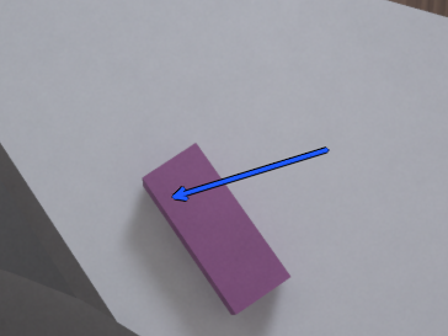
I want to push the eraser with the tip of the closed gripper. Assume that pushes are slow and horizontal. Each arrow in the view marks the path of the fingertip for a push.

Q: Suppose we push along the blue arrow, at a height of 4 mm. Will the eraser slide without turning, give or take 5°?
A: No
